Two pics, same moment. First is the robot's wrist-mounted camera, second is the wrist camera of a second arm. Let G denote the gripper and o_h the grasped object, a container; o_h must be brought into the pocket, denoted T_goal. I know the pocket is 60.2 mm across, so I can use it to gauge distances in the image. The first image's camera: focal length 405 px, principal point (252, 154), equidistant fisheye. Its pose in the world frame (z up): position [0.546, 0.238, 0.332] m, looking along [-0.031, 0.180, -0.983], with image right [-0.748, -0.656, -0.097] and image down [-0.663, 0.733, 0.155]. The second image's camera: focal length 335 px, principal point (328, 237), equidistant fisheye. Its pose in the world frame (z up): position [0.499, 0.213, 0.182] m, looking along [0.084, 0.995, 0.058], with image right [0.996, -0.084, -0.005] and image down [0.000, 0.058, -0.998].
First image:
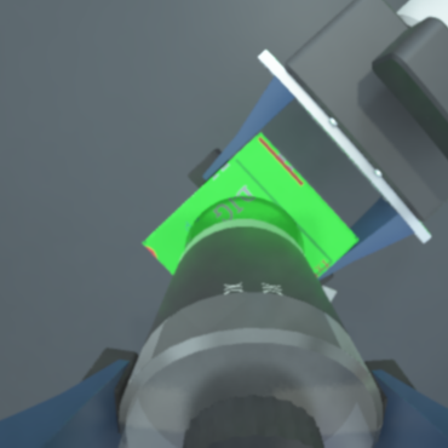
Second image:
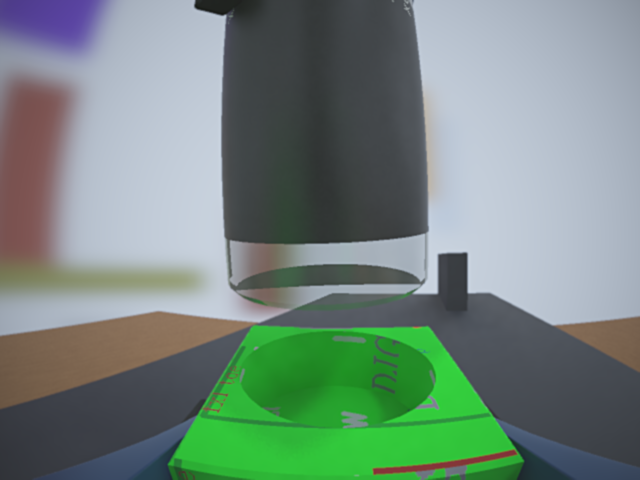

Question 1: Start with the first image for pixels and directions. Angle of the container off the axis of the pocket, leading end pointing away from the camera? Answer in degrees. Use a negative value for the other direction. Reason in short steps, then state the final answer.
Leading end at (243, 282)
50 mm back along its center line: (246, 338)
If it were straight, that would be at (242, 334)
The difference has a component of 4.4 px away from the camera
At about 2.71 px/mm, that's 4.4 / 2.71 = 1.6 mm
Its back end leans asin(1.6 / 50) = 2° that way, so its leading end points towards the camera
Answer: -2
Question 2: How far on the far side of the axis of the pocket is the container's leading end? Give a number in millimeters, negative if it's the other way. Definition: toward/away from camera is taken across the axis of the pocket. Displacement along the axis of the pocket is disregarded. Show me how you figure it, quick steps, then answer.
The first image: leading end at (243, 282), pocket at (244, 255)
The second image: leading end at (328, 281), pocket at (337, 367)
Let g be the gap along the axis, d the offset away from the first image's camera, and s the offset to the right in the first image
s ≈ -0.4 mm
In the first image it looks 12.1 mm out along the axis: 0.27 g + 0.96 d = 12.1
In the second image it looks 25.3 mm out along the axis: 0.88 g + 0.33 d - 0.35 s = 25.3
Solving: g = 26.7 mm, d = 5.1 mm
Answer: 5.1
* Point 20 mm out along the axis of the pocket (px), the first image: (244, 267)
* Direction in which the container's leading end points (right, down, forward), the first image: [-0.04, -0.06, 1.00]
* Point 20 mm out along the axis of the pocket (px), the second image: (338, 307)
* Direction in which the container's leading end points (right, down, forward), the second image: [0.03, 0.99, 0.11]
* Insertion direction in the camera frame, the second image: [-0.01, 0.99, 0.11]
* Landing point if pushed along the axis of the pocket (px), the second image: (327, 361)
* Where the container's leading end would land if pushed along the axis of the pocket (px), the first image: (243, 264)
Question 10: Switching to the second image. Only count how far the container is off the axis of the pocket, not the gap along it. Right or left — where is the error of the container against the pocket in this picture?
Left
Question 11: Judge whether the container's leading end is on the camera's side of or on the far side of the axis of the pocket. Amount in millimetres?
Far side, 3.7 mm
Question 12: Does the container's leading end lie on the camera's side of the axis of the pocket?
No
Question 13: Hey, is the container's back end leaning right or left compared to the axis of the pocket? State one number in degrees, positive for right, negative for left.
-2
